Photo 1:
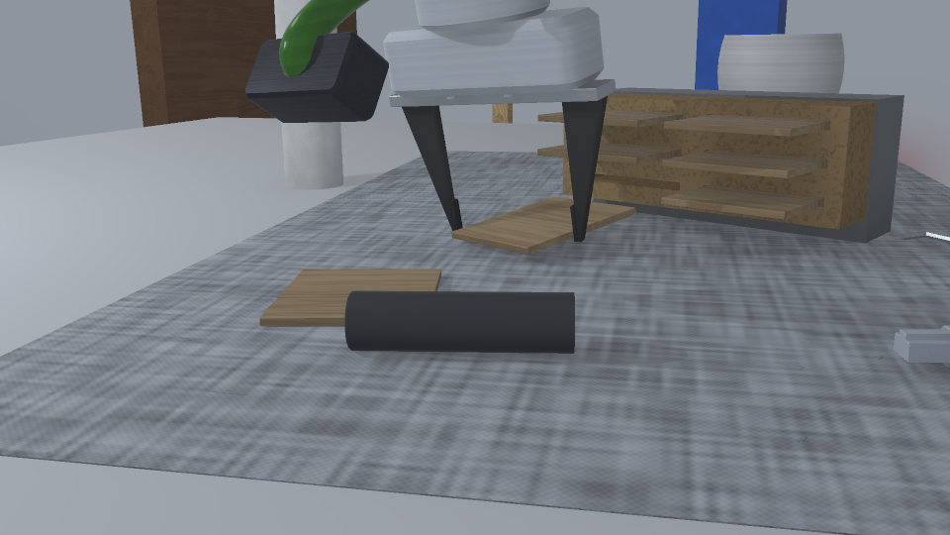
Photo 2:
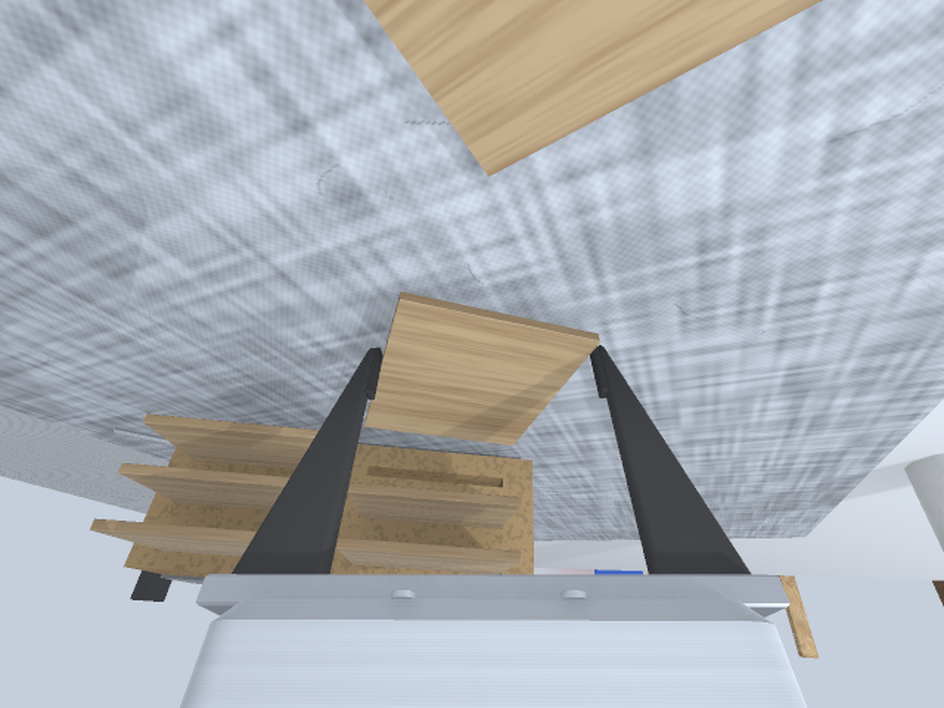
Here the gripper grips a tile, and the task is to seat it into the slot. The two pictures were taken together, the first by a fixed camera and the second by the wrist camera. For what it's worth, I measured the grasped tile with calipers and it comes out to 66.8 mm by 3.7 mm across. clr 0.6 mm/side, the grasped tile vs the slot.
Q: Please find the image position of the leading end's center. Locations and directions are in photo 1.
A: [593, 204]
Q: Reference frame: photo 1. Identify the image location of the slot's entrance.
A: [629, 181]
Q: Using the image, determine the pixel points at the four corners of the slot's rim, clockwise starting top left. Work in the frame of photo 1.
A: [582, 172], [679, 182], [679, 190], [582, 179]
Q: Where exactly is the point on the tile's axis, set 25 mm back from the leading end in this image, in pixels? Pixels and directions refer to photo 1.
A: [560, 216]
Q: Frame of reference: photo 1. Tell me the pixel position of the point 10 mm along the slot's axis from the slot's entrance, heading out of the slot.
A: [619, 183]
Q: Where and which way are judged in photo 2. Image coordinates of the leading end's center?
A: [442, 433]
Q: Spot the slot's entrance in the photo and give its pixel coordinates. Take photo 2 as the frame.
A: [436, 476]
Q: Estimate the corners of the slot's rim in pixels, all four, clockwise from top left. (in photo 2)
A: [368, 466], [503, 478], [503, 487], [366, 475]
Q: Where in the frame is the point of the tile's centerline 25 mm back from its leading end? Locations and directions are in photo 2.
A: [458, 403]
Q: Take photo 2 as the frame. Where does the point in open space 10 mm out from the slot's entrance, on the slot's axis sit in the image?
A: [437, 471]
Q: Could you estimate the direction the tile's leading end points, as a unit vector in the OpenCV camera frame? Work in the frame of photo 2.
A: [-0.32, 0.61, 0.72]
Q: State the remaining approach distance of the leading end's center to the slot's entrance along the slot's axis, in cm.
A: 3.67 cm
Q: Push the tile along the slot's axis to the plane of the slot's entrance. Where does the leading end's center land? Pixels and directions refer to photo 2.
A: [438, 459]
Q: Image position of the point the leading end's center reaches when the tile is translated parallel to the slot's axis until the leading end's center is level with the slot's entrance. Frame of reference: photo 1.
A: [628, 196]
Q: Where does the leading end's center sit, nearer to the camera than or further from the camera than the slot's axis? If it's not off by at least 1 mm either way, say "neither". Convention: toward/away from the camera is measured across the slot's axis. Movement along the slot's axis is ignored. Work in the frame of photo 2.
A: Further
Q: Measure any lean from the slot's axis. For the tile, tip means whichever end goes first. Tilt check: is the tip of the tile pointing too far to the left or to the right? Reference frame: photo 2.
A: left
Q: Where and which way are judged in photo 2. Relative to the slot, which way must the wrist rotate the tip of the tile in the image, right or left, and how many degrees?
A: Right, 11 degrees
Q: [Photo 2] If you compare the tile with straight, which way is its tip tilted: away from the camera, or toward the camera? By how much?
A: Toward the camera, 9 degrees
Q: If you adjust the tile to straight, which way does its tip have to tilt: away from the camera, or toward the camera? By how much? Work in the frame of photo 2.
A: Away from the camera, 9 degrees
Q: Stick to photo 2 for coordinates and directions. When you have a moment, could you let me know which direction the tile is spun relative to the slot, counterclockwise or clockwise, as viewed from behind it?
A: Counterclockwise
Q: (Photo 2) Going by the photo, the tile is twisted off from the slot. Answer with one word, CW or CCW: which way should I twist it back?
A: CW
